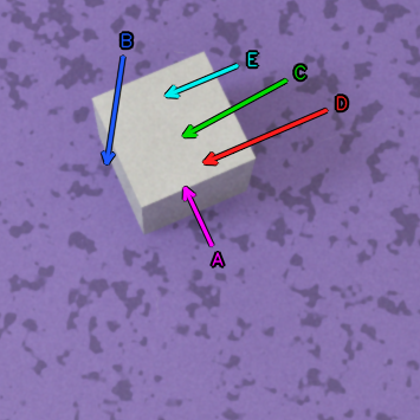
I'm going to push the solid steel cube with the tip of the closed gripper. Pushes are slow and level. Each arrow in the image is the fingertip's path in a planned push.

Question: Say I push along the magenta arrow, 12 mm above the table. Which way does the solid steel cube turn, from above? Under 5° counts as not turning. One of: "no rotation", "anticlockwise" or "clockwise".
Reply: no rotation
